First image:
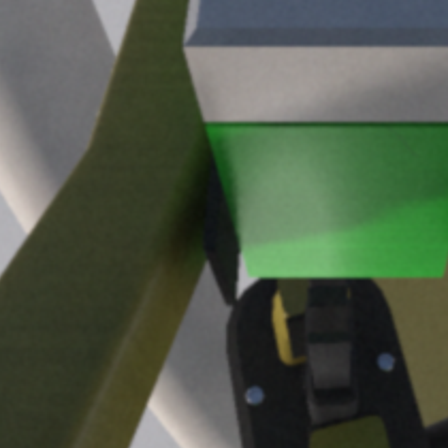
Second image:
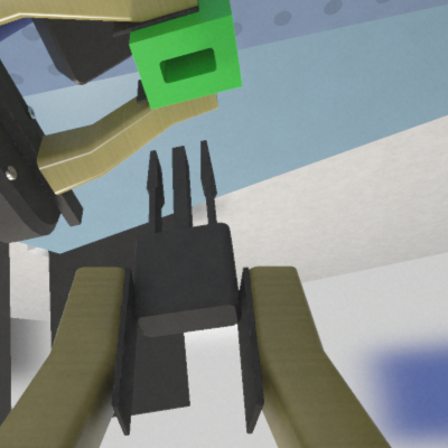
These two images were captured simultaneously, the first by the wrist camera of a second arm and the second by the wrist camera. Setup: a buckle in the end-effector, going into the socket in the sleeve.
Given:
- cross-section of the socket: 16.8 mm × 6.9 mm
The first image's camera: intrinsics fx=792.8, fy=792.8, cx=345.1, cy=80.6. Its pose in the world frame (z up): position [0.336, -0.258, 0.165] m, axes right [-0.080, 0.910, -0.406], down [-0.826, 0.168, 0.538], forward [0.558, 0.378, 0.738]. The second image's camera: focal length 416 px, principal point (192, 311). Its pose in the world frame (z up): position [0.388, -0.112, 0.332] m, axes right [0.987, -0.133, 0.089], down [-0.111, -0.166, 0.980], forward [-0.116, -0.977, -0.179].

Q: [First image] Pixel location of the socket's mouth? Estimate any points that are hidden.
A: (345, 151)
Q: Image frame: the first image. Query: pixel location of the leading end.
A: (327, 295)
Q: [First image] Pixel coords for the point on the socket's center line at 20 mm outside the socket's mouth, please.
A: (345, 222)
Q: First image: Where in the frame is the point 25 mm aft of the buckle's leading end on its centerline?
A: (330, 339)
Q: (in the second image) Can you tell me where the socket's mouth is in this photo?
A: (188, 66)
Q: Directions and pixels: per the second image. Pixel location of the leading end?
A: (180, 156)
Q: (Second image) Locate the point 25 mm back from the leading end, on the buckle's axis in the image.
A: (183, 224)
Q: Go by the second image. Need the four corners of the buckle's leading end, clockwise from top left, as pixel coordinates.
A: (149, 151), (206, 139), (210, 161), (156, 171)
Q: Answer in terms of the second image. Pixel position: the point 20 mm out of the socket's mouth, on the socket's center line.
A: (189, 102)
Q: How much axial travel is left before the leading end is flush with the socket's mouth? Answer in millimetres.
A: 39 mm
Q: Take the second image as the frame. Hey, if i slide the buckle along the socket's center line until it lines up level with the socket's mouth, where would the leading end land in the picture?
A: (179, 78)
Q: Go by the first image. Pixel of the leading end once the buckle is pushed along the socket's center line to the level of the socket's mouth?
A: (321, 179)
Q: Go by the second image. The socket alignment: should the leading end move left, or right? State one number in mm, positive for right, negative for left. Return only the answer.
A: 3
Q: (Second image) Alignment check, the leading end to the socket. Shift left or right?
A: Right
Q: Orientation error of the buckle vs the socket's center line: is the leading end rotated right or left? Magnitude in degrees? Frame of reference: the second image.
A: 1.0° left
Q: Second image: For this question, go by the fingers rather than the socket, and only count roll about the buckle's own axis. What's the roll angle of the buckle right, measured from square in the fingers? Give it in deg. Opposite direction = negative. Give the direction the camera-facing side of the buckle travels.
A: -11.2
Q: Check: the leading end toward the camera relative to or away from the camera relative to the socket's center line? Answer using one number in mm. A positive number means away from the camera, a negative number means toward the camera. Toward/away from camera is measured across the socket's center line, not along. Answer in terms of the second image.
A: 4
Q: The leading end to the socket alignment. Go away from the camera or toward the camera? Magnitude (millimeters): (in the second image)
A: 4 mm toward
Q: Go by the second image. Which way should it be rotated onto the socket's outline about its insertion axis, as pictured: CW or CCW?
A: CCW
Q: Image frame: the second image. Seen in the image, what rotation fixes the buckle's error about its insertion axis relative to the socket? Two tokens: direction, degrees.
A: anticlockwise 2.8
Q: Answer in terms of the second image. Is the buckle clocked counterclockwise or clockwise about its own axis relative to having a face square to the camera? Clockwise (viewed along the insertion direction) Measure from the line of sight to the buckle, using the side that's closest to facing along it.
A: Counterclockwise
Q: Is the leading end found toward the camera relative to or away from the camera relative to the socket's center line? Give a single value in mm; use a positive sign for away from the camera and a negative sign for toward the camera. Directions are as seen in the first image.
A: -3
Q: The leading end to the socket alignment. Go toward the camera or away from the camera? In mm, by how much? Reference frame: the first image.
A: 3 mm away
